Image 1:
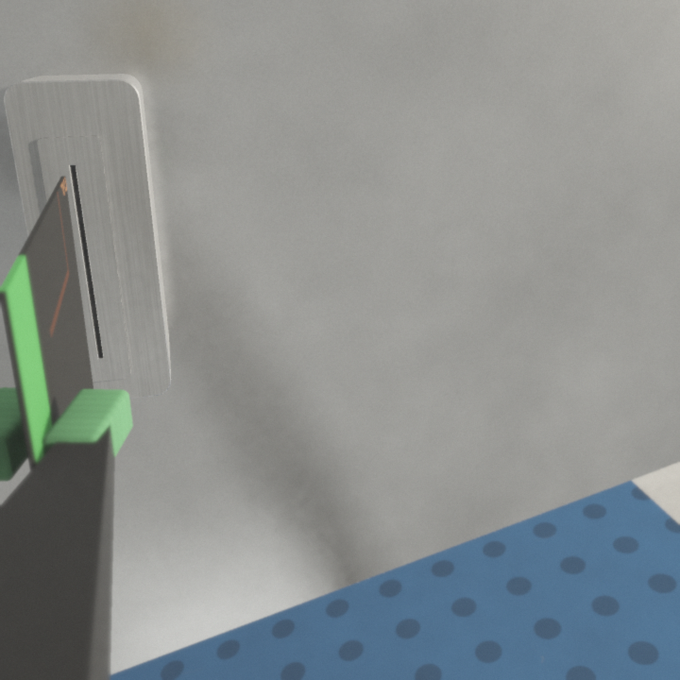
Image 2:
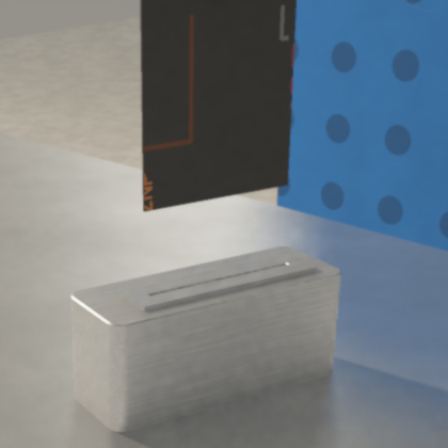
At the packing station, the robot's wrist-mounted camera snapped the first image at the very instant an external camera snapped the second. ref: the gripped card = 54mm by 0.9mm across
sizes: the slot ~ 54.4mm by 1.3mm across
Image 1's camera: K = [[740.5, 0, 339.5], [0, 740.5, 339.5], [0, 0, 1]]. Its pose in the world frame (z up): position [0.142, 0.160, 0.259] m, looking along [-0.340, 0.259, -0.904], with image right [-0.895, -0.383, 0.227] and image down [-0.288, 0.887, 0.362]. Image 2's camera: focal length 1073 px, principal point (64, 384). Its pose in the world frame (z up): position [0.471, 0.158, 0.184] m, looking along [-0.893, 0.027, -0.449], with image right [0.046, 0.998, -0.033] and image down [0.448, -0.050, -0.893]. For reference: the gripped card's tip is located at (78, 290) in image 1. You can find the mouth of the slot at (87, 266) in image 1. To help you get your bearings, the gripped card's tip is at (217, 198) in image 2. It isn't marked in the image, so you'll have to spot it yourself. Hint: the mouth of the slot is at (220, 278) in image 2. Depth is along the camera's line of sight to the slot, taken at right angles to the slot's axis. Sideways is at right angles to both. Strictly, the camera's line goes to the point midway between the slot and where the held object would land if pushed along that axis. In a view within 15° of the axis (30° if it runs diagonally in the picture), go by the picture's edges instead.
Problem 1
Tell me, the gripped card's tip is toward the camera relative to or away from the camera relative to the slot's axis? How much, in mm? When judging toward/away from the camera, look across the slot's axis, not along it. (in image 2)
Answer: Toward, 1 mm
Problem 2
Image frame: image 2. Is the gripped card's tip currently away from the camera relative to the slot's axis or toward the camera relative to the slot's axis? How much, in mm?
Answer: Toward, 1 mm
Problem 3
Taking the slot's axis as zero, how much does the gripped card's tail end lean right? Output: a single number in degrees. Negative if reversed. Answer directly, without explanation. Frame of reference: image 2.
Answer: -1
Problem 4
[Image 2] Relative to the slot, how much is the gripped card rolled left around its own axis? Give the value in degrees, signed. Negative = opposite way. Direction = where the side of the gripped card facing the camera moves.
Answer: +1
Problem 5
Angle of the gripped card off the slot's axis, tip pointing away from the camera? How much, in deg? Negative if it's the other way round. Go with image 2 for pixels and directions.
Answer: -1
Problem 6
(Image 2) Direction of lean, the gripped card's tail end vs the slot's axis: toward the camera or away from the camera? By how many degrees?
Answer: Away, 1°
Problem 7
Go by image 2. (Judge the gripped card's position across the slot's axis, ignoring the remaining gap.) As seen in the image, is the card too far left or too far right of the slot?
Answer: Too far left
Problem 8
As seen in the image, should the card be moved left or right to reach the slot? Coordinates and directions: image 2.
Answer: Right
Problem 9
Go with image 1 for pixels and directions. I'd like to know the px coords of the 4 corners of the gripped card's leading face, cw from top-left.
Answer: (62, 182), (66, 182), (93, 388), (89, 388)
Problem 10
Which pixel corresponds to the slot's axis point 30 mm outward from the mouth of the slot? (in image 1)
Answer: (77, 301)
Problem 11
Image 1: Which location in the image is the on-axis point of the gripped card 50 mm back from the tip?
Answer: (60, 375)
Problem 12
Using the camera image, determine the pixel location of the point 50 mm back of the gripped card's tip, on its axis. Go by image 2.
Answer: (220, 34)
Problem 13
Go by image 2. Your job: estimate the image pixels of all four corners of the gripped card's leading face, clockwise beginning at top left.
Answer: (146, 210), (282, 185), (284, 186), (148, 211)
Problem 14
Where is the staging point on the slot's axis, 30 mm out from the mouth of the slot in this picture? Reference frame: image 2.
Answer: (223, 190)
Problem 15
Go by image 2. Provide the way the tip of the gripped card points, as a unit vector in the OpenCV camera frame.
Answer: [0.04, 0.90, 0.43]
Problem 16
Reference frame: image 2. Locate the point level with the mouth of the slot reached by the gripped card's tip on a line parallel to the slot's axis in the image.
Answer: (214, 279)
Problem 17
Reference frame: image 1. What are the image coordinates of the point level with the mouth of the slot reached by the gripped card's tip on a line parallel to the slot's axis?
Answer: (88, 260)
